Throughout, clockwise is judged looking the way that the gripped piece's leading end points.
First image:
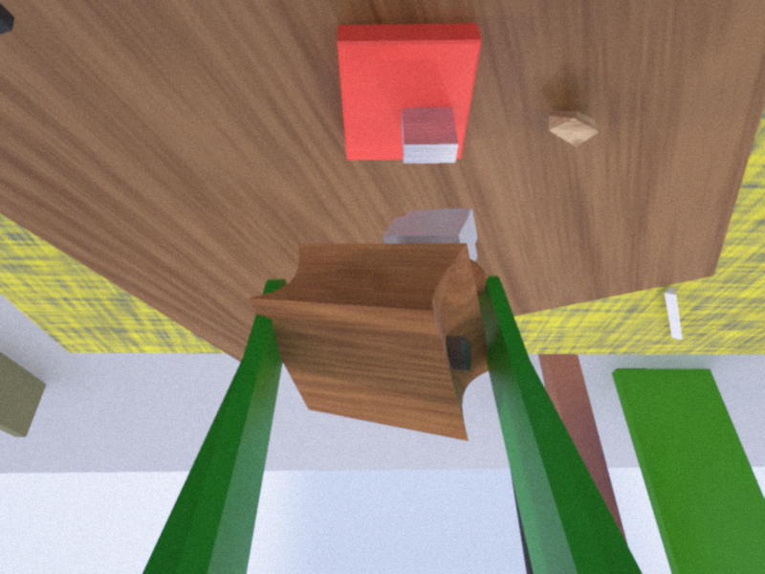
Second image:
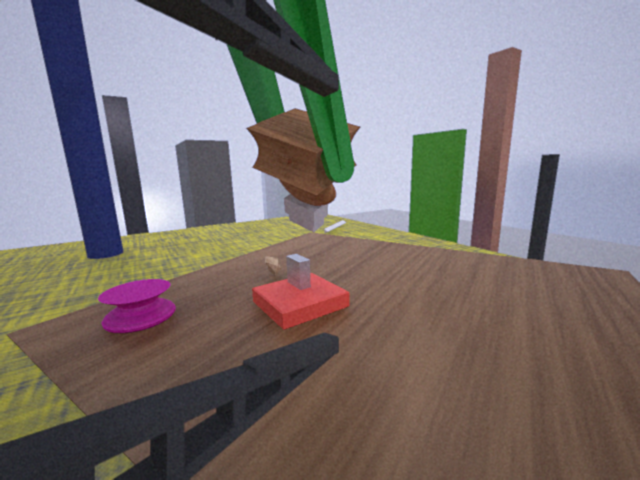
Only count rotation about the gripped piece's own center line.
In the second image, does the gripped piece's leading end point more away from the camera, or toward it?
away
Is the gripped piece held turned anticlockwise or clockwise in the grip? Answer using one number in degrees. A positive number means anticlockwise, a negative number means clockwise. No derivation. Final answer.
16
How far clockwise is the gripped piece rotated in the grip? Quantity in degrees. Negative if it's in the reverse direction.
-16
